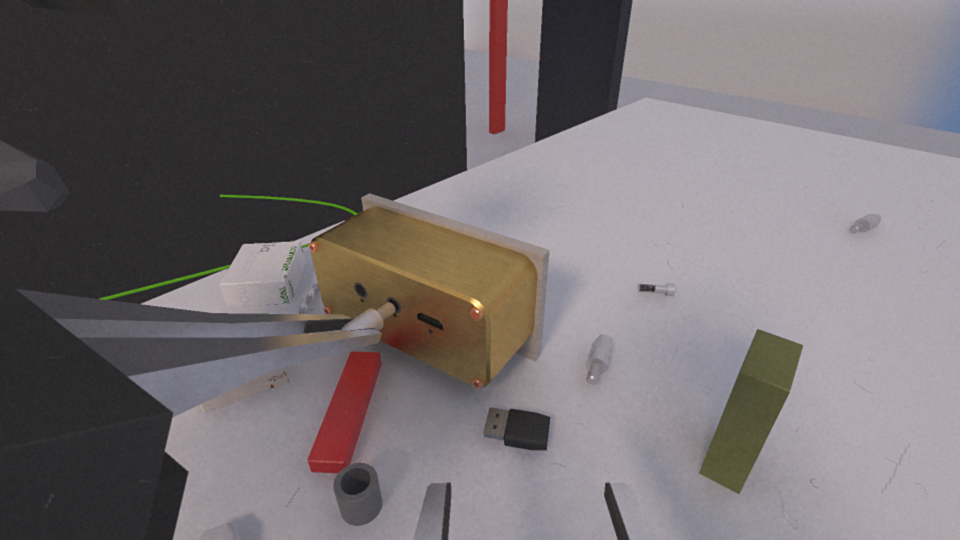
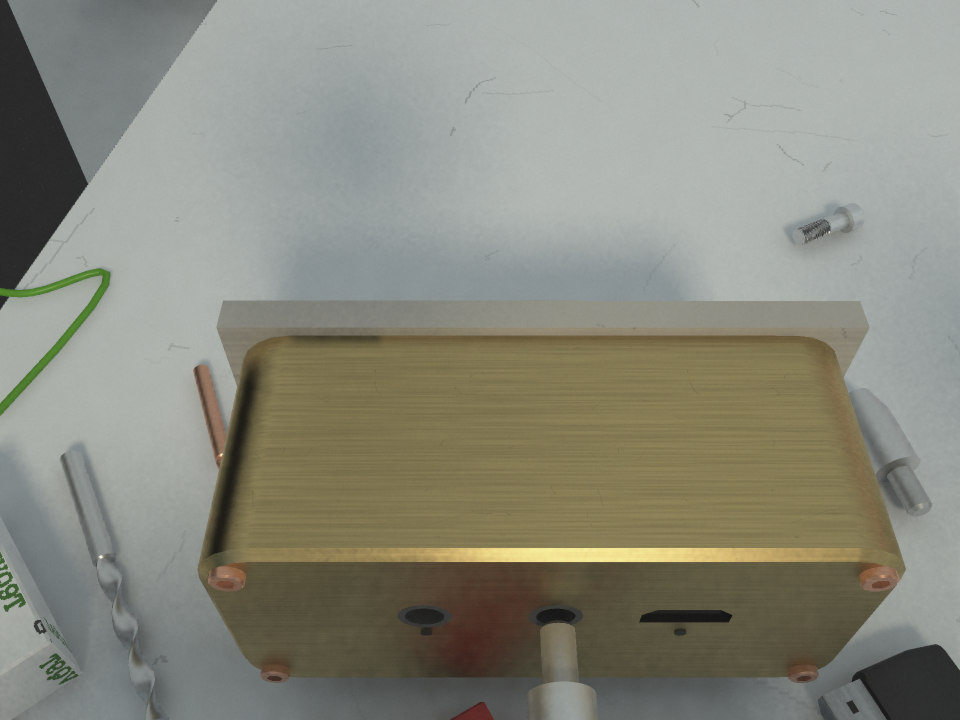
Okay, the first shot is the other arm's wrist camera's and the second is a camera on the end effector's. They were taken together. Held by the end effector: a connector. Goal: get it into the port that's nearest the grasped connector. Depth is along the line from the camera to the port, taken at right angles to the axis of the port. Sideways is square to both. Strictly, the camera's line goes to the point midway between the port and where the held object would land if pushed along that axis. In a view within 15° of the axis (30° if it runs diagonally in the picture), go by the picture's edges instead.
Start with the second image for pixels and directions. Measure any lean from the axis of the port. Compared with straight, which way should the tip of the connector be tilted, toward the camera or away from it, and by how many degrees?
Toward the camera, 3°
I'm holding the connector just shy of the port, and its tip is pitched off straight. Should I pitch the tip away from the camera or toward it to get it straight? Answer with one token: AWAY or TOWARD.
TOWARD
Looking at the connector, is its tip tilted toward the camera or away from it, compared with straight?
away
